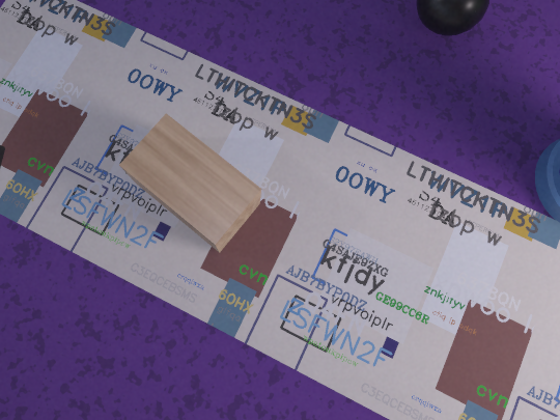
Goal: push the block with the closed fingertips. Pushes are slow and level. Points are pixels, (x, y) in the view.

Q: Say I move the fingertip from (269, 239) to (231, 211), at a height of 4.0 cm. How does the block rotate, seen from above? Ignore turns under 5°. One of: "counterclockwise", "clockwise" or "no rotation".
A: no rotation
